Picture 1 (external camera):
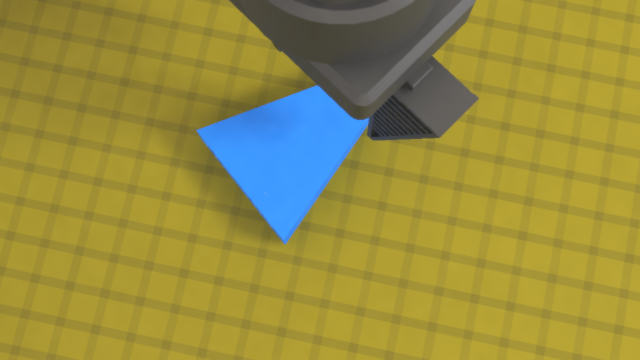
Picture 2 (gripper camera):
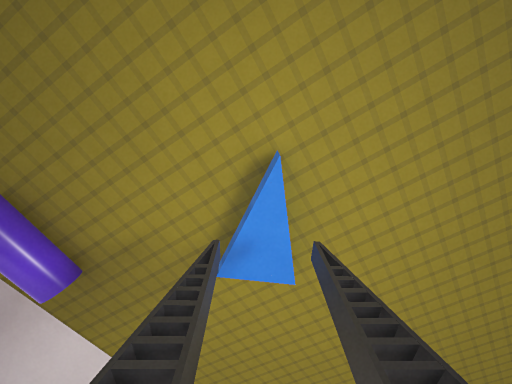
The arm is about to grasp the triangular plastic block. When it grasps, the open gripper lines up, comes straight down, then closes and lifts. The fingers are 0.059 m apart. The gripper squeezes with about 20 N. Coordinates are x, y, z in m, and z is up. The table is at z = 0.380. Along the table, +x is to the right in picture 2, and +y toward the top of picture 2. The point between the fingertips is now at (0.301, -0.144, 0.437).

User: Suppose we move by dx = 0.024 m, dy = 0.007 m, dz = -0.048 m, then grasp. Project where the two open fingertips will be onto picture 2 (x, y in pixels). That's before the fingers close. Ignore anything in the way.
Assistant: (256, 206) and (326, 207)

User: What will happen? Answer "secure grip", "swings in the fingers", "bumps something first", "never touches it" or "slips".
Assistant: bumps something first
